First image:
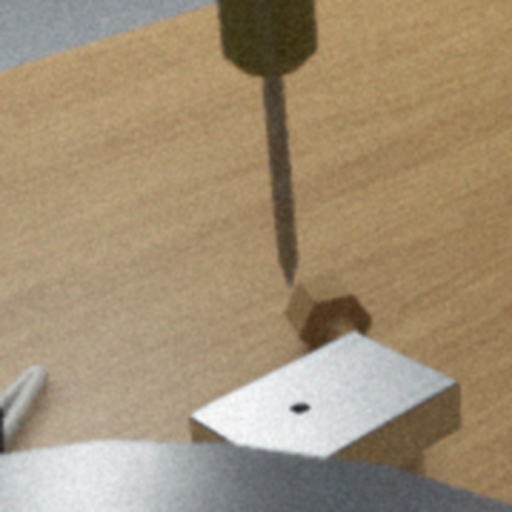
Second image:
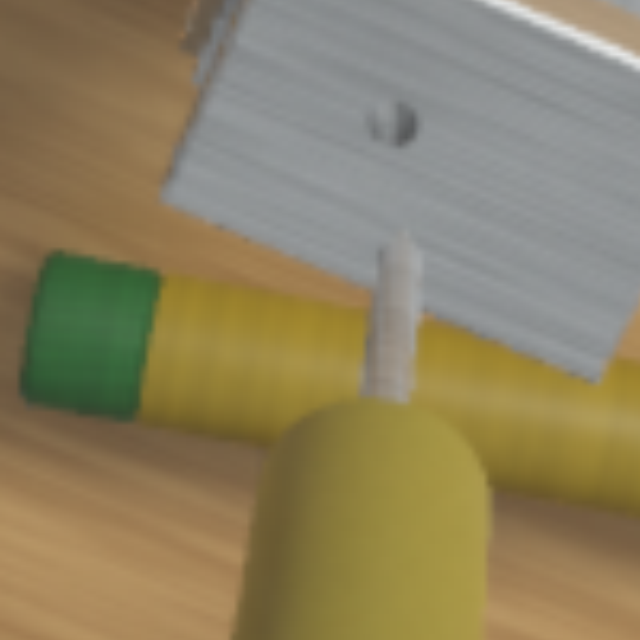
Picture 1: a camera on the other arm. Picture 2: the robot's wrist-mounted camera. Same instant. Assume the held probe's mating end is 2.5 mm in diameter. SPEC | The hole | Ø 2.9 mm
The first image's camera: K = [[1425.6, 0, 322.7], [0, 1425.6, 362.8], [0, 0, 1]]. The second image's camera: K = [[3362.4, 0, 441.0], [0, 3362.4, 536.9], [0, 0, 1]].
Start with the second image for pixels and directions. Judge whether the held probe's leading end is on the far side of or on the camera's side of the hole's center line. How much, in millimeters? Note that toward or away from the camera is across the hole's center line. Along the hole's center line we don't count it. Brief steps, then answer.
The second image: tip at (402, 232), hole at (393, 123)
The first image: tip at (290, 288), hole at (300, 408)
Let g be the gap along the axis, d the offset away from the second image's camera, and s the offset to the right in the second image
s ≈ 1.3 mm
In the second image it looks 5.7 mm out along the axis: 0.38 g + 0.92 d - 0.01 s = 5.7
In the first image it looks 14.6 mm out along the axis: 0.84 g - 0.31 d + 0.44 s = 14.6
Solving: g = 16.5 mm, d = -0.6 mm
Answer: Camera's side, 0.6 mm
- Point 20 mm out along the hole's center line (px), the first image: (286, 267)
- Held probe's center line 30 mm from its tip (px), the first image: (270, 48)
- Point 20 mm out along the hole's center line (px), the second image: (374, 267)
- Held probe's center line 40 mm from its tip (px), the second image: (360, 613)
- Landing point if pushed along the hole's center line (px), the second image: (416, 116)
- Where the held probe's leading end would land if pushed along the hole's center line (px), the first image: (301, 402)
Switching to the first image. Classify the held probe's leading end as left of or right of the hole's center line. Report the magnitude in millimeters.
Right, 0.2 mm
